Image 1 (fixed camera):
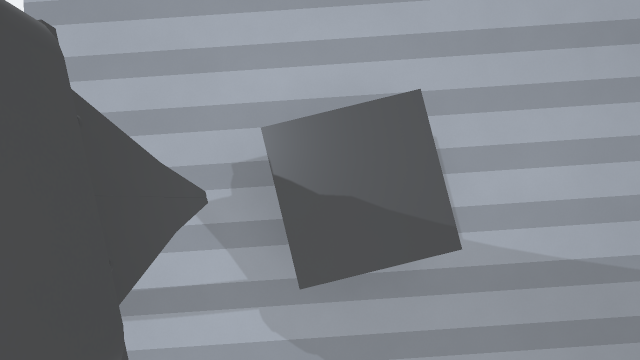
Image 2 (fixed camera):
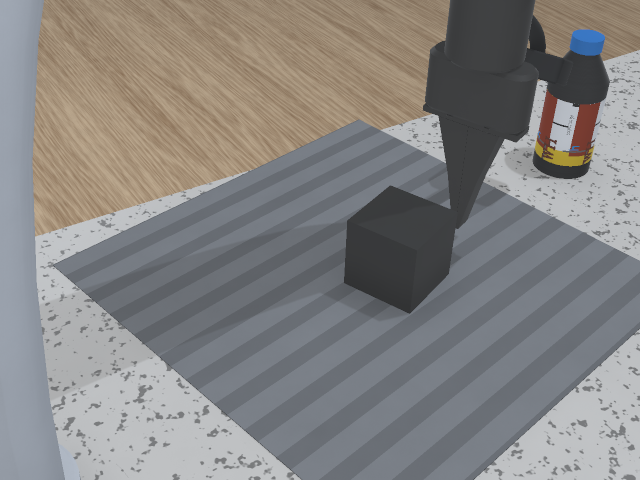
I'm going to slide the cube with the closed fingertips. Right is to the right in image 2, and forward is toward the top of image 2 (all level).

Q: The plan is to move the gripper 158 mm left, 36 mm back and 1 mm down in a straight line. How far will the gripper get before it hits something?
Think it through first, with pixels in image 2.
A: Path of the gripper's tip: (459, 224) to (281, 245)
Height above the table: 16 mm to 16 mm
After 54 mm, a finger hits the cube at (401, 189).
Answer: About 54 mm
